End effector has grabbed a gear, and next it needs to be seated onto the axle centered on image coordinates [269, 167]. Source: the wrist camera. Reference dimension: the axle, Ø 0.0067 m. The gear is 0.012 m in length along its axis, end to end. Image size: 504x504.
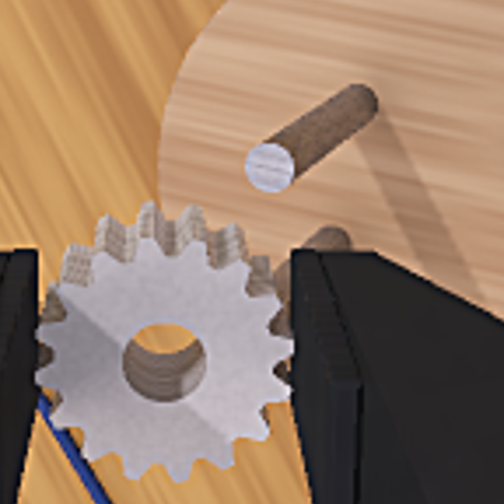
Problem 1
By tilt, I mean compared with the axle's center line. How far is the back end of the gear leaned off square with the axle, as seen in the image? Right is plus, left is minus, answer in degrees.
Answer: 21°
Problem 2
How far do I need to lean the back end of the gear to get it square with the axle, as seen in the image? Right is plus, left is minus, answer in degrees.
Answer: -21°
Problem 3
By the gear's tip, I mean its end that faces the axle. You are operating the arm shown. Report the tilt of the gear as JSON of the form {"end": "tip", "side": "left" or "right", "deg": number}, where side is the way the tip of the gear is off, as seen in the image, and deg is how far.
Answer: {"end": "tip", "side": "left", "deg": 21}
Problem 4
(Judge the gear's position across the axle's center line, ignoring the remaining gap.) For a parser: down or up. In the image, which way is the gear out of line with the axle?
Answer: up
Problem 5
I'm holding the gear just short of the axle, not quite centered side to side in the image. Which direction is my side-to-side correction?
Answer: Leftward.
